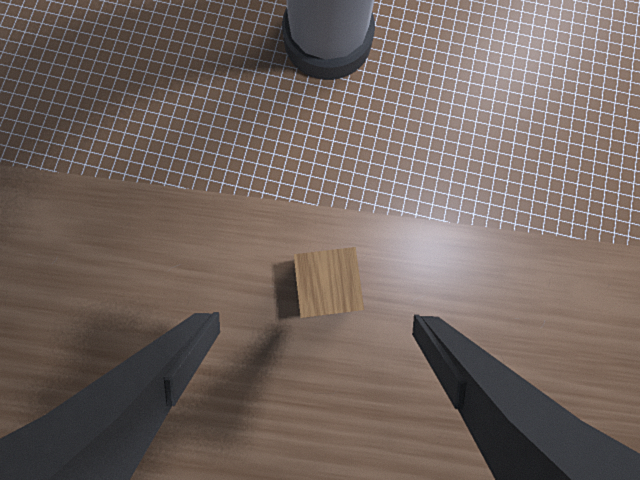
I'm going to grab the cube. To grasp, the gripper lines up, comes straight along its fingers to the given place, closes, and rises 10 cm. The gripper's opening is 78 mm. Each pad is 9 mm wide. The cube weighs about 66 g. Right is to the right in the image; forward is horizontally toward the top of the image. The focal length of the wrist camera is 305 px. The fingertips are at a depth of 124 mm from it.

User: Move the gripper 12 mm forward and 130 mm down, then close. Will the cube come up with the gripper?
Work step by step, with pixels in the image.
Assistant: Open fingertips: (270, 286) and (363, 287)
Their height above the table: 23 mm
Way in: clear.
The fingers overlap it by 28 mm from their tips.
Width at the pads: 47 mm
Once gripped, the pads press on it head-on.
Weight: about 66 g
Center of mass: (327, 281)
The pads can hold that.
Answer: Yes.

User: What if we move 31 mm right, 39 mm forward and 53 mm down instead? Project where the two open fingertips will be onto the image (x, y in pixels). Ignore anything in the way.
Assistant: (303, 243) and (434, 245)

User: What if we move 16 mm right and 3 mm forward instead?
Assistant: (260, 313) and (451, 316)

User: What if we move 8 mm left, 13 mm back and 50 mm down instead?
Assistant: (233, 334) and (372, 336)

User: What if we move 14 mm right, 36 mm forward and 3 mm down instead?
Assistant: (259, 235) and (439, 238)
